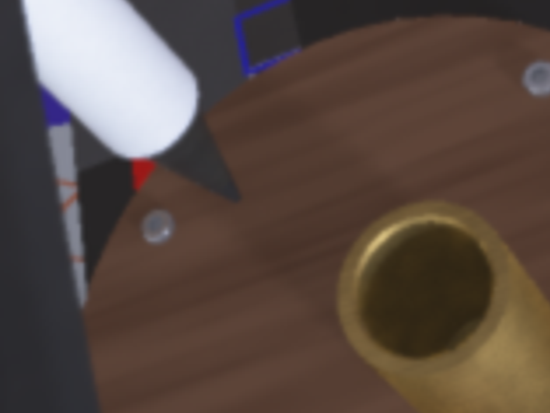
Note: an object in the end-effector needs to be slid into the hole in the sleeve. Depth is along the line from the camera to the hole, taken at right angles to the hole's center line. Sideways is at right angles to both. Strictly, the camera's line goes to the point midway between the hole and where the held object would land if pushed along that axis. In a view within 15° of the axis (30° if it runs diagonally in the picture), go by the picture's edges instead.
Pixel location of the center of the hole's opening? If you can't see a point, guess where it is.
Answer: (422, 286)
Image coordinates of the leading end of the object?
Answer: (236, 198)
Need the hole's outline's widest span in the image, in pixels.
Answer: 143
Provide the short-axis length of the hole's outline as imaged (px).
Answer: 128
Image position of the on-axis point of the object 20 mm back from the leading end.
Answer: (152, 111)
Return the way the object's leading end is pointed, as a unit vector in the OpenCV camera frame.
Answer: [0.45, 0.59, 0.67]
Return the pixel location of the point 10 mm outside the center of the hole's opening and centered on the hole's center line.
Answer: (389, 248)
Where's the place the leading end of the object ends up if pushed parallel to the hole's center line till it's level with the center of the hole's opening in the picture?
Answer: (302, 266)
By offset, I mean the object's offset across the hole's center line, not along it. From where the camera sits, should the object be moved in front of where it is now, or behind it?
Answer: in front
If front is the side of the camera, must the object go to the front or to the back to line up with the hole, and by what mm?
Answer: To the front, 13 mm.
